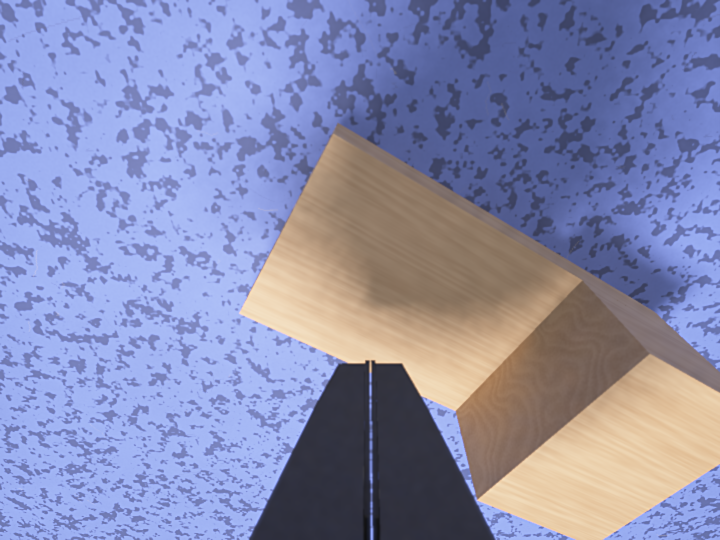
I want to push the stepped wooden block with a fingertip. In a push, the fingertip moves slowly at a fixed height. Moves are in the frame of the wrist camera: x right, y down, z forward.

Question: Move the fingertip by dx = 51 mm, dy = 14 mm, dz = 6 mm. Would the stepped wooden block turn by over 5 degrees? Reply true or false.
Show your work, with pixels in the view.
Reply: The push goes from (370, 380) to (582, 429).
In the view, it goes mostly right.
The center of mass is at (508, 352). Projected to the push's height, it's at (539, 418).
The push's line passes through the center of mass.
Pushing right, through the center of mass, slides it with almost no turn.
Answer: false

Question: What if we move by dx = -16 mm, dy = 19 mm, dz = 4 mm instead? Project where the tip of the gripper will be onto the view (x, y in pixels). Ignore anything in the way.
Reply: (300, 458)

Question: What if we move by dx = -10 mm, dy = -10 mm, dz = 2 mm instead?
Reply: (325, 336)

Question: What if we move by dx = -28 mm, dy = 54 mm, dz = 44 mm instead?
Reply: (283, 505)

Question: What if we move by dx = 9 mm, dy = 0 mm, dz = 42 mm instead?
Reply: (394, 346)

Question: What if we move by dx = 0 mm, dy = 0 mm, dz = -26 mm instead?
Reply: (374, 424)

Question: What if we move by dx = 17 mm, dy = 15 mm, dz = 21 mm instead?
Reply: (429, 412)

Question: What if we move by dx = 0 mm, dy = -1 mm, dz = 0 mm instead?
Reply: (370, 377)
